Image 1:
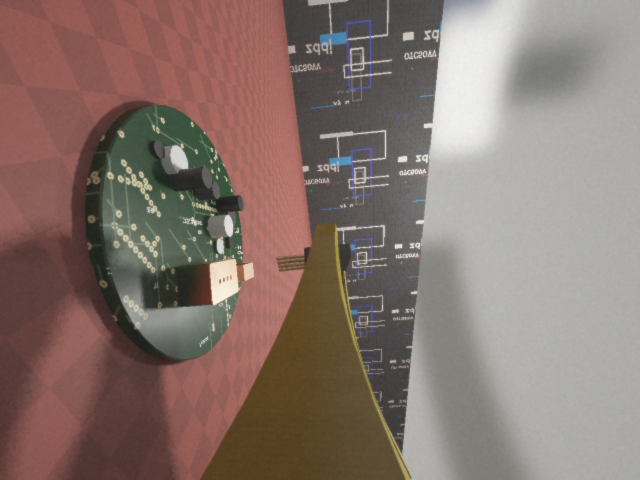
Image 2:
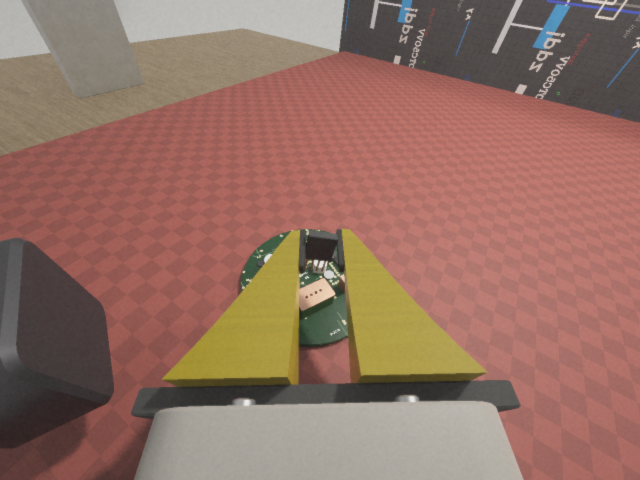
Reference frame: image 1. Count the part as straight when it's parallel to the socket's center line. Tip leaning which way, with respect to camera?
Toward the camera.
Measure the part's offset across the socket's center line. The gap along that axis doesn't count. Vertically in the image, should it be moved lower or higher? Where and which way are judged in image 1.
Lower
